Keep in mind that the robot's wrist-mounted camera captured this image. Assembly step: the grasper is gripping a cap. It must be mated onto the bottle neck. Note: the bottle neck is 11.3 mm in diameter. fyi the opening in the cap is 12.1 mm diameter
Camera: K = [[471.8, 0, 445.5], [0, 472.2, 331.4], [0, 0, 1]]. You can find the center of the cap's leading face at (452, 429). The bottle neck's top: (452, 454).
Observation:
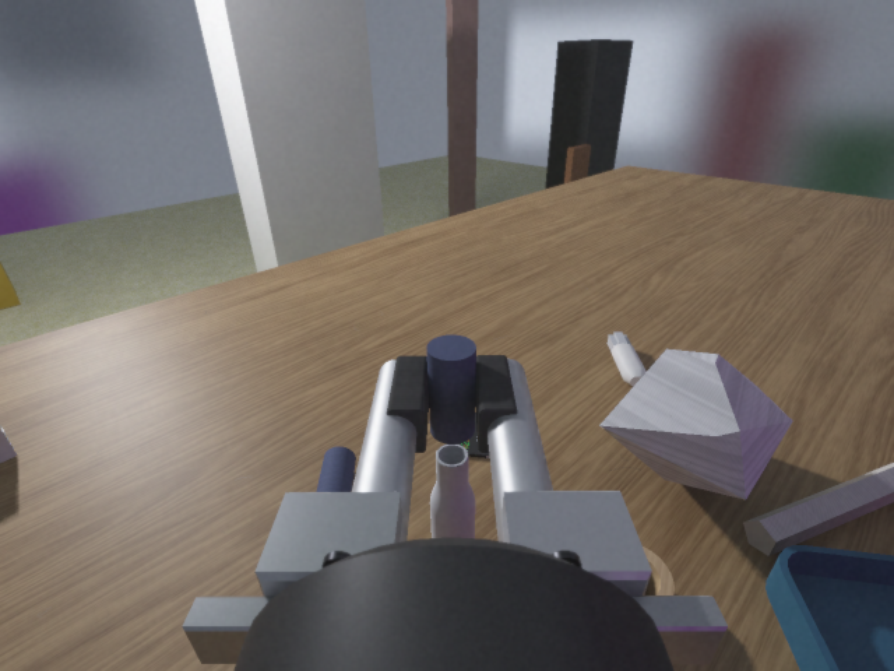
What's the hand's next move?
It's lined up and straight, so guide it straight on.
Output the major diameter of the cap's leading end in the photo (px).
45 px
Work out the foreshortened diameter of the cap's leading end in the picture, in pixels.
30 px
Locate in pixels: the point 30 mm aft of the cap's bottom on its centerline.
(451, 352)
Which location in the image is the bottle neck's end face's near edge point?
(452, 466)
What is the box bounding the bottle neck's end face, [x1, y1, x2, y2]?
[435, 443, 468, 466]
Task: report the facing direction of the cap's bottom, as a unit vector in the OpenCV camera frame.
[0.02, 0.87, 0.49]
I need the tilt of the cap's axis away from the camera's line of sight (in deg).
49°
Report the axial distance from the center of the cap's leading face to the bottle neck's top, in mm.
11.2 mm
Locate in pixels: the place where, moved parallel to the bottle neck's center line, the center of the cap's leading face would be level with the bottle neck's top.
(452, 454)
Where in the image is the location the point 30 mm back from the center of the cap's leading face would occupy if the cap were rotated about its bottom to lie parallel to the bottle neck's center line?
(451, 352)
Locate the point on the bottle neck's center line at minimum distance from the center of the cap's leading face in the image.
(451, 429)
